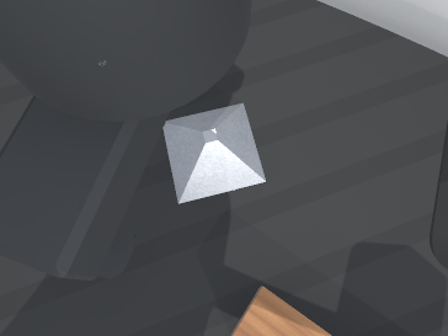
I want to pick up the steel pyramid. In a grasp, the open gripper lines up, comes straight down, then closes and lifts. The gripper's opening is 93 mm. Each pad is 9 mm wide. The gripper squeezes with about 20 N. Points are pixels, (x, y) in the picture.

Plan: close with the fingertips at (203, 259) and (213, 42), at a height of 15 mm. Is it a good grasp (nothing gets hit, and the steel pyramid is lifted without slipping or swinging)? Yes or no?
No
